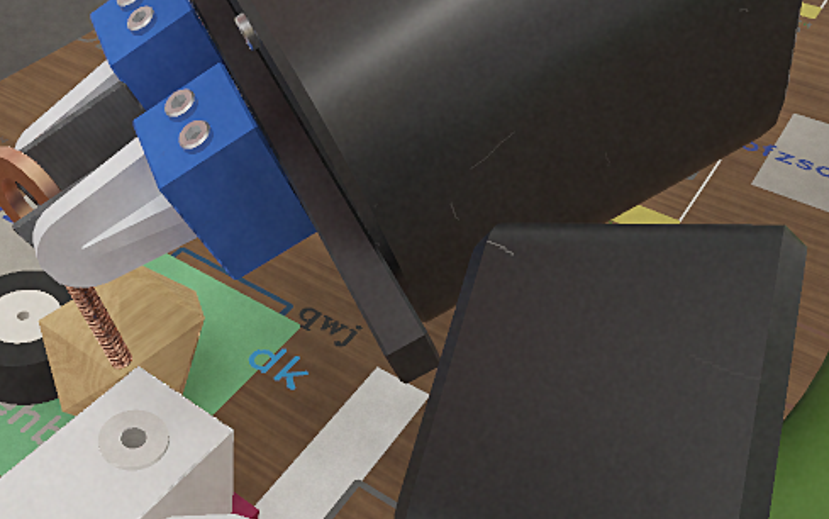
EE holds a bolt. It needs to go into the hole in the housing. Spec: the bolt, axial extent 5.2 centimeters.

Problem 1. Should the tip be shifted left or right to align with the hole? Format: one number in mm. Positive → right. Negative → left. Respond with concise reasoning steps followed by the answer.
Tip at (122,361), hole at (133,437)
Gap along the axis ≈ 21.7 mm
Pushed straight in, it lands at (131,423)
Its miss has a component of 0.1 px left
Scale that way ≈ 4.31 px/mm
Offset = 0.1 / 4.31 = 0.0 mm
Answer: 0.0
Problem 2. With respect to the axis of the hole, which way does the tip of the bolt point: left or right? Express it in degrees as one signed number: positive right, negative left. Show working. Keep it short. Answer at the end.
Tip at (122,361)
50 mm back along its center line: (7,159)
If it were straight, that would be at (93,161)
The difference has a component of 87.1 px left
At about 5.96 px/mm, that's 87.1 / 5.96 = 14.6 mm
Its back end leans asin(14.6 / 50) = 17° that way, so its tip points right
Answer: 17
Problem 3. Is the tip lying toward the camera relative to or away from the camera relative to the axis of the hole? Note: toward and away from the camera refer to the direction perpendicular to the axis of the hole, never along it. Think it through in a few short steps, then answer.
Tip at (122,361), hole at (133,437)
Gap along the axis ≈ 21.7 mm
Pushed straight in, it lands at (131,423)
Its miss has a component of 14.0 px away from the camera
Scale that way ≈ 3.4 px/mm
Offset = 14.0 / 3.4 = 4.1 mm
Answer: away
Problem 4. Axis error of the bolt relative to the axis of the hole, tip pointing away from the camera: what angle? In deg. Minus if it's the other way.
-9
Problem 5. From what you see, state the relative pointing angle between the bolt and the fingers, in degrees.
78°
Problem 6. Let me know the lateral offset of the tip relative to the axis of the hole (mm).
4.1 mm
